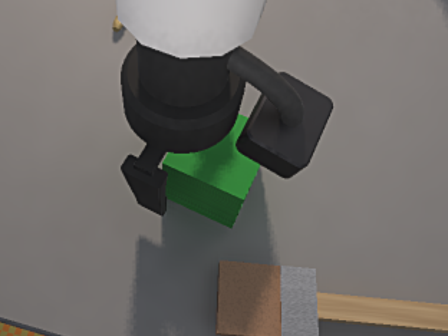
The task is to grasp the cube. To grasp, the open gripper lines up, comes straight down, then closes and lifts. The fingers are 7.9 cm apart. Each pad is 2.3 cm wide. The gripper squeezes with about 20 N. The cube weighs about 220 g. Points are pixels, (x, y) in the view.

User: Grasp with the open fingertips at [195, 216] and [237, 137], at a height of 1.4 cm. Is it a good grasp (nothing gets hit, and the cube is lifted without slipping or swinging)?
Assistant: Yes.
